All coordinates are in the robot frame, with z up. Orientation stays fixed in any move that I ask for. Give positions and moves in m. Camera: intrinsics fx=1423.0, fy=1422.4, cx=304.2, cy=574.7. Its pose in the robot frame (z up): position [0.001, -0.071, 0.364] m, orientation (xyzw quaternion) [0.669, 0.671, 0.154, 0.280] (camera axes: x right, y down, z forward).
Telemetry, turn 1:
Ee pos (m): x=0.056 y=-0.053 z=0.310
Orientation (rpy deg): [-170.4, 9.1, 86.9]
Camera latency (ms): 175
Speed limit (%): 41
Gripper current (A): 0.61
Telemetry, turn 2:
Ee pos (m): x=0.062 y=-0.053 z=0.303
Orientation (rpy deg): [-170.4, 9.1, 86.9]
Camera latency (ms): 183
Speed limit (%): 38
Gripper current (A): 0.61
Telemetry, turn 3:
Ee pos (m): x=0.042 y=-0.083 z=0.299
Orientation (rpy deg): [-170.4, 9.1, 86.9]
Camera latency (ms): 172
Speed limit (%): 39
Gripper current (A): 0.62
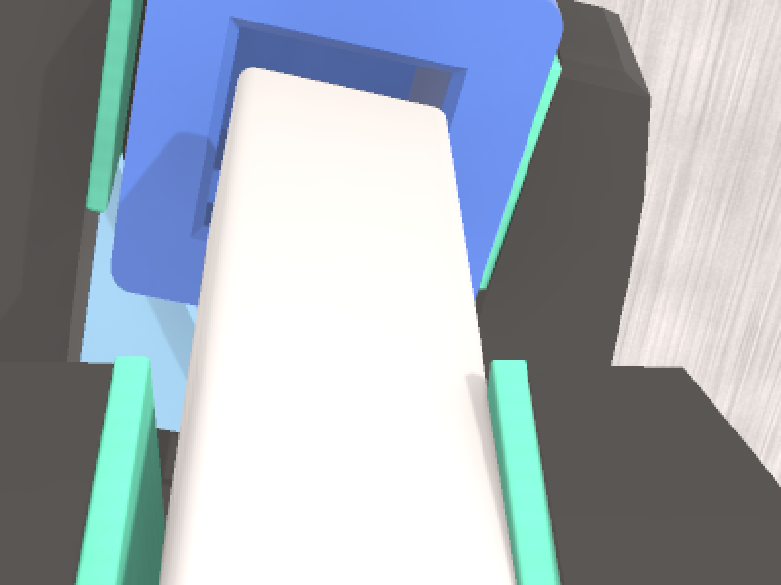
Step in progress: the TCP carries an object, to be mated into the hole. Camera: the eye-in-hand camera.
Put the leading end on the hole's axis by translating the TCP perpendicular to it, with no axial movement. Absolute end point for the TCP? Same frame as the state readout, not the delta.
x=0.042 y=-0.083 z=0.299
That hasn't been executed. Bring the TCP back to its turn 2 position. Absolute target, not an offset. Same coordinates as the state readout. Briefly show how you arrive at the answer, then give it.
Now at x=0.042 y=-0.083 z=0.299
Move by x=0.020 y=0.030 z=0.004
x: 0.042 + 0.020 = 0.062
y: -0.083 + 0.030 = -0.053
z: 0.299 + 0.004 = 0.303
Final answer: x=0.062 y=-0.053 z=0.303
